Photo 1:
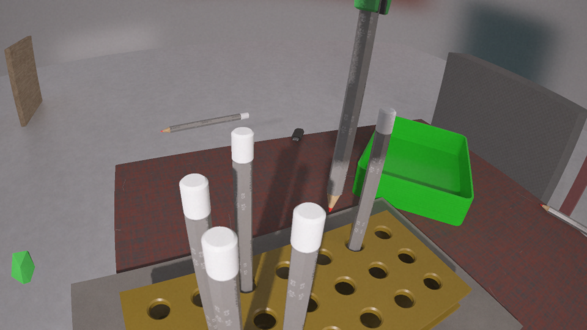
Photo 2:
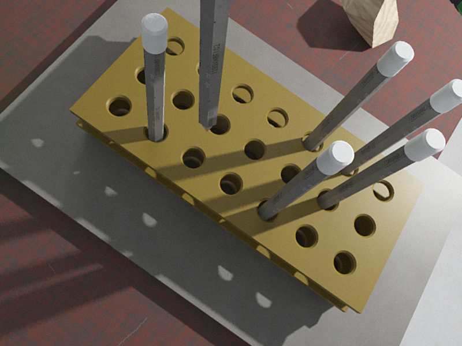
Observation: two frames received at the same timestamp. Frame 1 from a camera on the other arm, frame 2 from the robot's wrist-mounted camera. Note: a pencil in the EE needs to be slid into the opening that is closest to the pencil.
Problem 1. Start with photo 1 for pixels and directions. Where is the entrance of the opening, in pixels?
(322, 256)
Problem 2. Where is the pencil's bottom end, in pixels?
(329, 211)
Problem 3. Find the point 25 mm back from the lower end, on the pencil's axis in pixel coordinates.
(337, 175)
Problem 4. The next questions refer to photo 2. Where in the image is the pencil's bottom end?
(207, 130)
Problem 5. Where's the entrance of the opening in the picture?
(193, 157)
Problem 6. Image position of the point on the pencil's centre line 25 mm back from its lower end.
(208, 108)
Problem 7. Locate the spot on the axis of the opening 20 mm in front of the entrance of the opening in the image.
(196, 146)
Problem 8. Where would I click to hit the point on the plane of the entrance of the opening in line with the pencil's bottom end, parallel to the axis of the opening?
(198, 158)
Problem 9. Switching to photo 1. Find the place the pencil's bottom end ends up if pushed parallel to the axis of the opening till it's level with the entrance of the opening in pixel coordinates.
(320, 259)
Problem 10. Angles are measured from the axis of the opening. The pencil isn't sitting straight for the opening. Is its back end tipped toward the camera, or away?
Away
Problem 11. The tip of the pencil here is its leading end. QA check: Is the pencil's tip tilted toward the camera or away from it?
The tip is tilted 5° toward the camera.
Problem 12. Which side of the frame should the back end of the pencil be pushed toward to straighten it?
Left
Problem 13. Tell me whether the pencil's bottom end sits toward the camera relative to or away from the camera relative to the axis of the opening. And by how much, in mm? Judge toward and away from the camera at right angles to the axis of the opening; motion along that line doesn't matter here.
toward, 3.4 mm
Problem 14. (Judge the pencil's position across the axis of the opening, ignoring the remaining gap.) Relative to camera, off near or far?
Near
